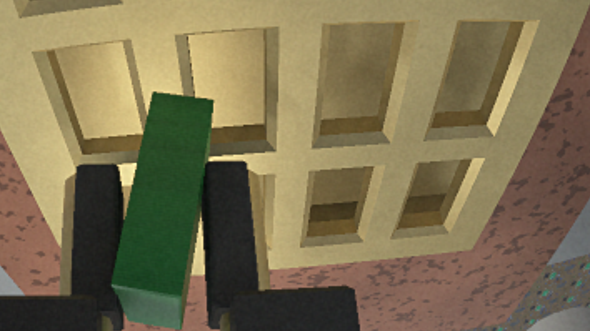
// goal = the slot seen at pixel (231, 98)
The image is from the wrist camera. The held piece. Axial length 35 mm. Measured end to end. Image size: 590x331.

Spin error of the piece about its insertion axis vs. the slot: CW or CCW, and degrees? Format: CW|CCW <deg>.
CW 7
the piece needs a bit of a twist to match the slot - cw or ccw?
ccw
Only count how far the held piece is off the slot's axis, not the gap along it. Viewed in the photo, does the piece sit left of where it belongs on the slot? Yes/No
Yes
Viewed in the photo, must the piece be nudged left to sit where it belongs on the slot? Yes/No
No
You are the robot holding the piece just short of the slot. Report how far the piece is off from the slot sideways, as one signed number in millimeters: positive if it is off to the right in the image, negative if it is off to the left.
-9.7 mm
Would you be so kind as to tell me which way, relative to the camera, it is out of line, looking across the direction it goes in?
Away from the camera
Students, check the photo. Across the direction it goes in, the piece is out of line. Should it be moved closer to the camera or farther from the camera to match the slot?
Closer
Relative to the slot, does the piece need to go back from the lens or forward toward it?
Forward toward the lens, 0.7 mm.
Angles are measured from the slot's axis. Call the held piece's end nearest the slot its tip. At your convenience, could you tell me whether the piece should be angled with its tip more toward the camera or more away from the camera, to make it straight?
Away
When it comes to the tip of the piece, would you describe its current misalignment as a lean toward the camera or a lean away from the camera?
Toward
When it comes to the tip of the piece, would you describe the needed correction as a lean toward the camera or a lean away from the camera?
Away
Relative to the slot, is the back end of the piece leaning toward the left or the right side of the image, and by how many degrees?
Toward the left side, 11 degrees
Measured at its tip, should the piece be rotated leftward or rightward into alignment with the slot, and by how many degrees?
Leftward, 11°
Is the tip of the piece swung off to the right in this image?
Yes.
